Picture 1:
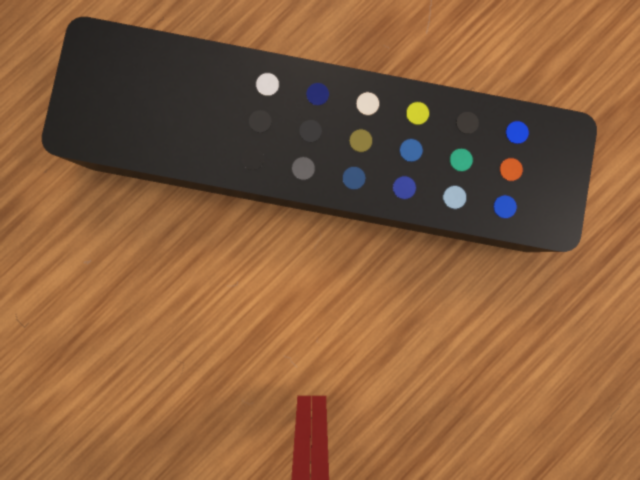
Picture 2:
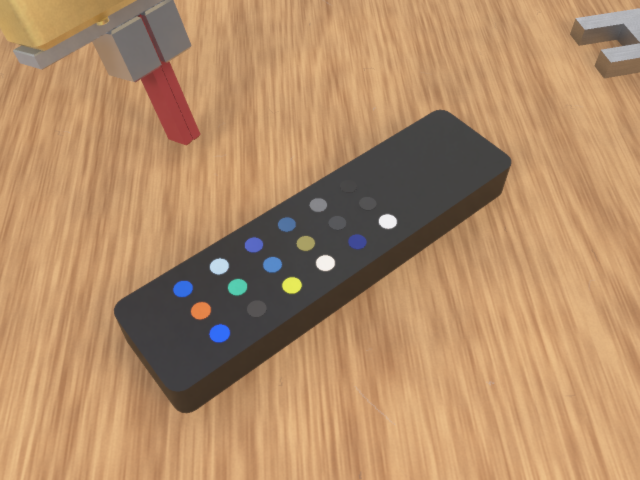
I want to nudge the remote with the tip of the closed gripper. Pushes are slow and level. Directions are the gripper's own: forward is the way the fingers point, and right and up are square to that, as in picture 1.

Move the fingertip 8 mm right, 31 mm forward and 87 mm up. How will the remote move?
It slides, and turns counterclockwise by about 15° (seen from above).
